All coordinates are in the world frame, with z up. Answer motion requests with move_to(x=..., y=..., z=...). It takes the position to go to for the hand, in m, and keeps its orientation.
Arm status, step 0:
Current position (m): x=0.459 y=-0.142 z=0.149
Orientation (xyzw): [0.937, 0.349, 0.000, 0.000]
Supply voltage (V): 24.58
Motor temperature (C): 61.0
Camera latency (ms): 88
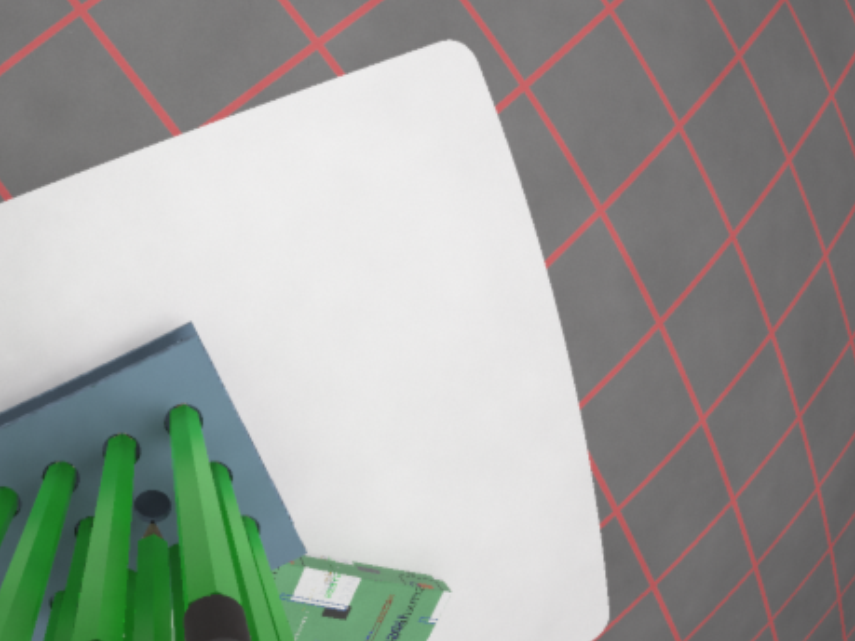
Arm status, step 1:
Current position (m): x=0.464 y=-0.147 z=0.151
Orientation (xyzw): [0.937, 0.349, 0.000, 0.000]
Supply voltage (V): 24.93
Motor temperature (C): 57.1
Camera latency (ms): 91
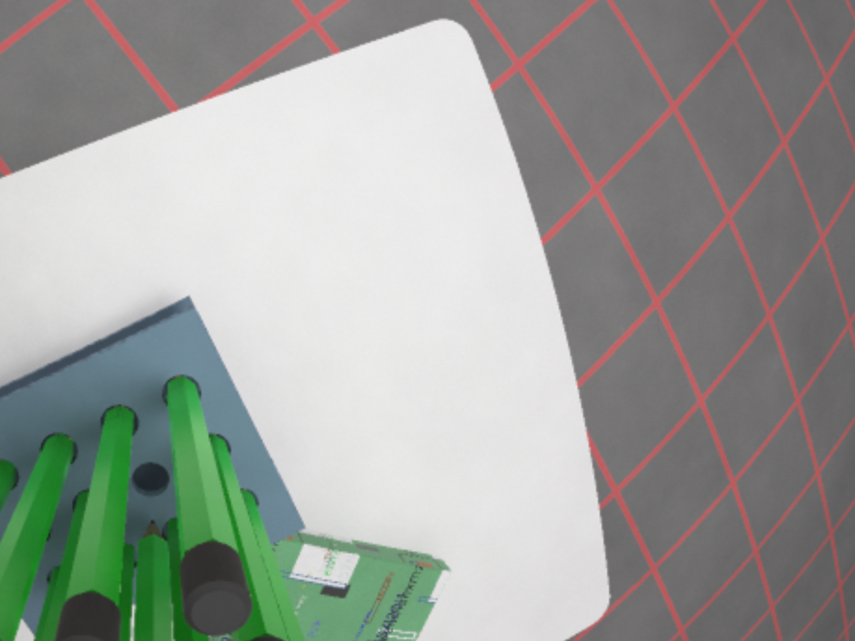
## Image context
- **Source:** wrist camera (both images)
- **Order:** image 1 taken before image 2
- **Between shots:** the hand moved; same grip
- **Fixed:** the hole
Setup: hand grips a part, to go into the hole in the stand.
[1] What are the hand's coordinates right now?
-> x=0.464 y=-0.147 z=0.151
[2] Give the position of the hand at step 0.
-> x=0.459 y=-0.142 z=0.149
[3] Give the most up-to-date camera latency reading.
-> 91 ms
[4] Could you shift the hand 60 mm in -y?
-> move_to(x=0.464, y=-0.207, z=0.151)
